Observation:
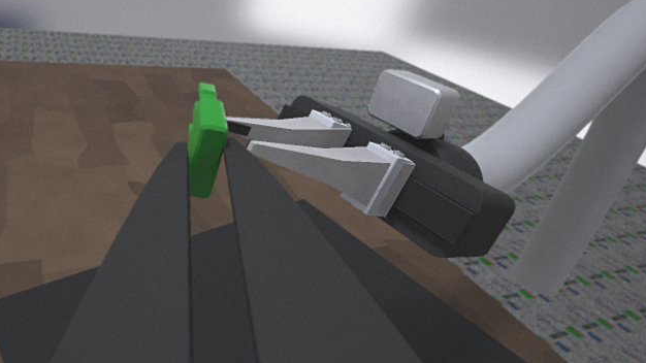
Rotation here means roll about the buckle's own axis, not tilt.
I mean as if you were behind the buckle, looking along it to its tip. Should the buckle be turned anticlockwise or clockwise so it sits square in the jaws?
anticlockwise
